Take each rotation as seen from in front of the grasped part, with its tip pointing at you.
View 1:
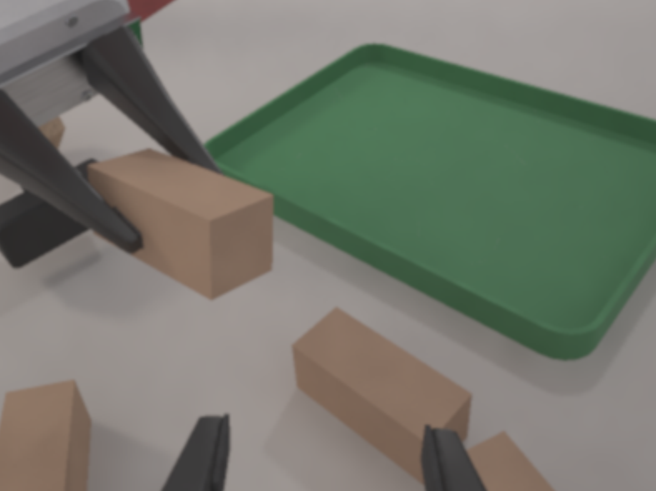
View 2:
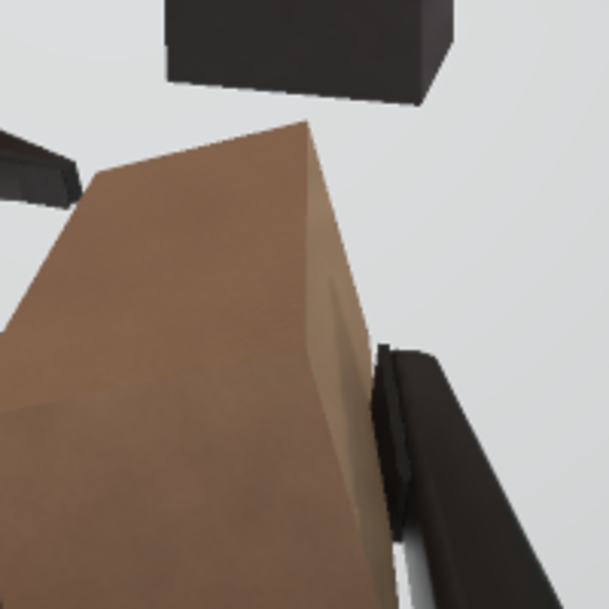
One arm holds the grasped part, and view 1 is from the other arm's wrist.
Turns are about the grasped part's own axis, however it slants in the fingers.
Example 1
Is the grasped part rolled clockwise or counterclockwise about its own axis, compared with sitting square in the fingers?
Clockwise
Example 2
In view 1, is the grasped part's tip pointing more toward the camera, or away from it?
Toward
